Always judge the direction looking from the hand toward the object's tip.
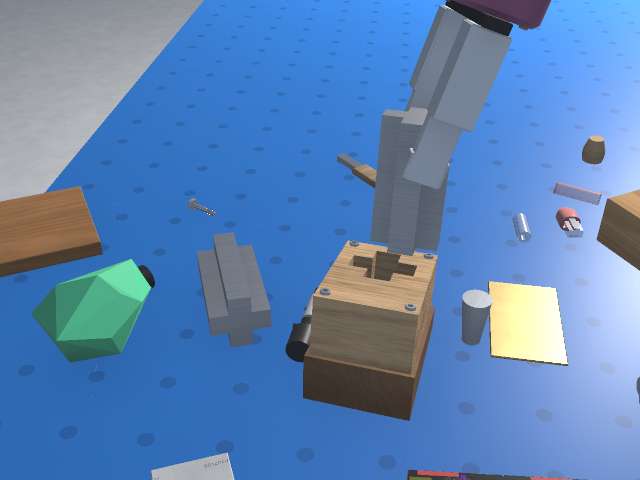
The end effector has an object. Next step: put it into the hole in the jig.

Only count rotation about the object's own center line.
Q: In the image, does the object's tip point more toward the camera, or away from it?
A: Away
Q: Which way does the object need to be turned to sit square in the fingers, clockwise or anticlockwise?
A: Anticlockwise
